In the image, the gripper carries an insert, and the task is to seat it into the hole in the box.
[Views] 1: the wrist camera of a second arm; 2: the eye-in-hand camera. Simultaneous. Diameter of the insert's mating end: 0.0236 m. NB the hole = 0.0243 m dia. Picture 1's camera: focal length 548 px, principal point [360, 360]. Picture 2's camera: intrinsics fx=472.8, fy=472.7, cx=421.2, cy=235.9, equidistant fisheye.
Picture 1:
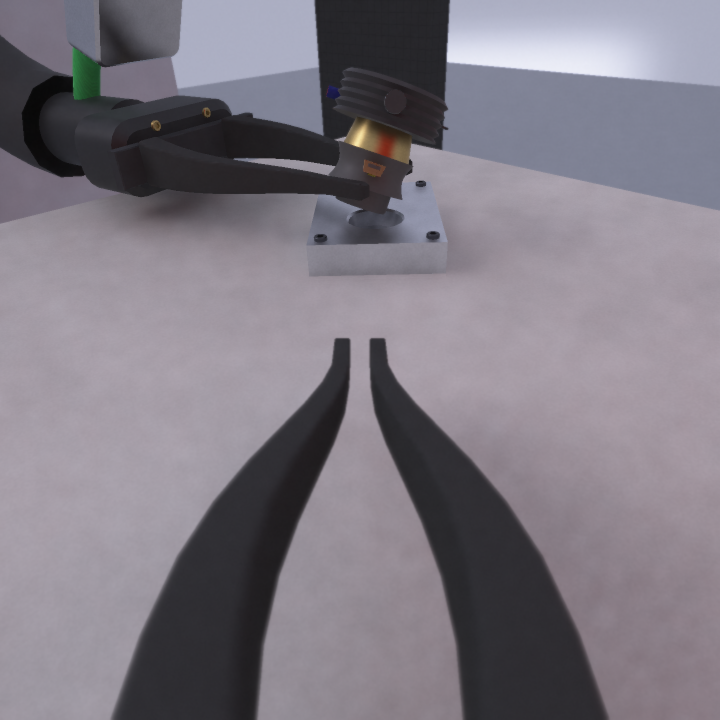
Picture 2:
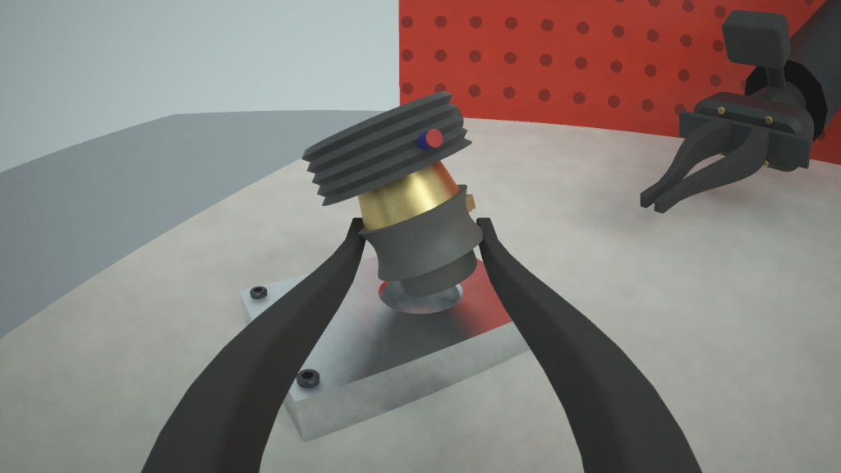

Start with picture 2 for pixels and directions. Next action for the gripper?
Tilt the insert's tail end 23° to the right and 9° toward the viewer, pivoting on its tip. Shift the insert 6.3 mm to the left and 4.0 mm away from the viewer. Then slide it straight in.
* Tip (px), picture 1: [359, 205]
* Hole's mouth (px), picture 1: [375, 217]
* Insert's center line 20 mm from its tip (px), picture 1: [374, 159]
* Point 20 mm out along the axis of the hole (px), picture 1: [374, 173]
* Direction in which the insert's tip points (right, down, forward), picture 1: [-0.31, 0.89, 0.33]
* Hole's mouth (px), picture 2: [420, 290]
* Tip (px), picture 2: [441, 278]
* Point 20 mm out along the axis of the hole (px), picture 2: [420, 231]
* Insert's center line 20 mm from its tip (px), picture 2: [415, 216]
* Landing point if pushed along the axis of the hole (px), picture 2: [441, 297]
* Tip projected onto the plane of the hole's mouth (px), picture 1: [360, 220]

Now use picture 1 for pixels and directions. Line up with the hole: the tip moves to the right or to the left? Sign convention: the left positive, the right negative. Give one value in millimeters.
-6.8

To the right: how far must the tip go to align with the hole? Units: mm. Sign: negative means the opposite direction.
6.8
